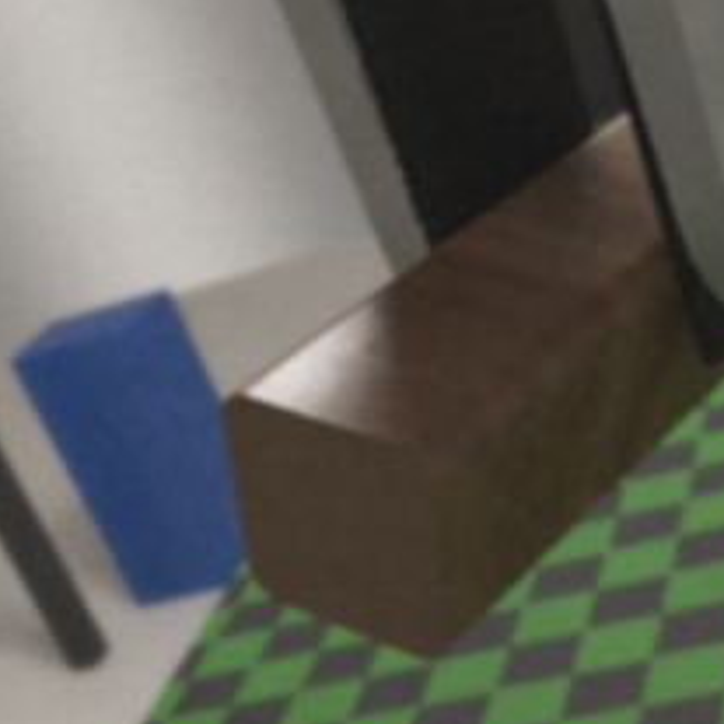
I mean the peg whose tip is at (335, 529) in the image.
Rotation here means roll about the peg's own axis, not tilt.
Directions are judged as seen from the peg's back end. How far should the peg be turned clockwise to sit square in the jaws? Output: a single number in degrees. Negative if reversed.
+21
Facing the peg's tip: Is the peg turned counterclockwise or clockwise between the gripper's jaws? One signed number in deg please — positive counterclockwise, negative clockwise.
-21
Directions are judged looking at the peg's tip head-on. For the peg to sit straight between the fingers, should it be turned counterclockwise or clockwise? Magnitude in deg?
Counterclockwise, 21 degrees
